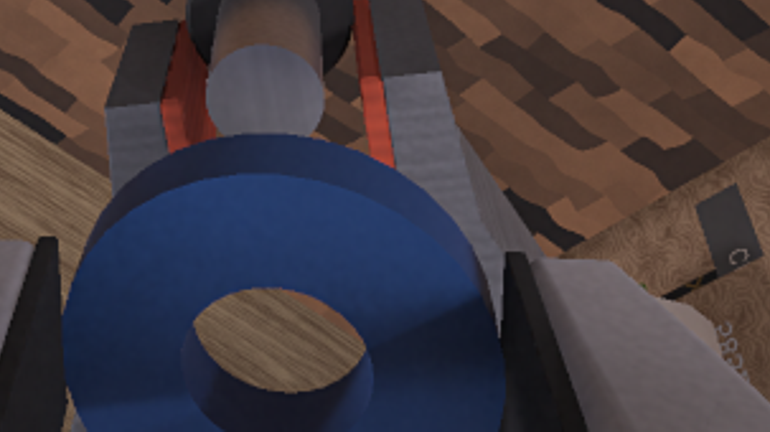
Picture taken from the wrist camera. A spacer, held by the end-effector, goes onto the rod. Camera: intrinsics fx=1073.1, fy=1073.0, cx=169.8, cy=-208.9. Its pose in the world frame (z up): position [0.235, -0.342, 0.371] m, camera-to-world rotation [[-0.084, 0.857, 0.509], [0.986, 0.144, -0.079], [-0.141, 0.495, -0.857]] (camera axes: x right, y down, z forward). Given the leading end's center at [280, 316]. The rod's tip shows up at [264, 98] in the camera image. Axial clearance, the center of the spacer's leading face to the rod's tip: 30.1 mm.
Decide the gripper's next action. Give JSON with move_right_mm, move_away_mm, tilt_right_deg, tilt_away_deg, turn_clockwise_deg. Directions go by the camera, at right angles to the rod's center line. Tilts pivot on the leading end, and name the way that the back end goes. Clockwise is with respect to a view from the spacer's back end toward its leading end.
{"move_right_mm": -2.0, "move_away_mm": -0.4, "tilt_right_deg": 2, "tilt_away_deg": 0, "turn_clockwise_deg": 0}
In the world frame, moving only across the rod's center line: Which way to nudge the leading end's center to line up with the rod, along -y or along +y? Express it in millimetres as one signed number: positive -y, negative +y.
2.0
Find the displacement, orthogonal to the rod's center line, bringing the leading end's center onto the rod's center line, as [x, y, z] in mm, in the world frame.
[-0.2, -2.0, -0.1]
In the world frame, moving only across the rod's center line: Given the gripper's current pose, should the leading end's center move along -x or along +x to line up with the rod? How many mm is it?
0.2 mm -x
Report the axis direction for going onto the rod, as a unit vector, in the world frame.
[0.28, 0.00, -0.96]
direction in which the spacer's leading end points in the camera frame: [0.15, -0.24, 0.96]
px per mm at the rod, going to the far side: 9.0
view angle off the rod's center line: 29.5 deg
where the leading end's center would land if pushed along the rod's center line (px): [284, 104]
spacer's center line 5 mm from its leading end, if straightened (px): [279, 368]
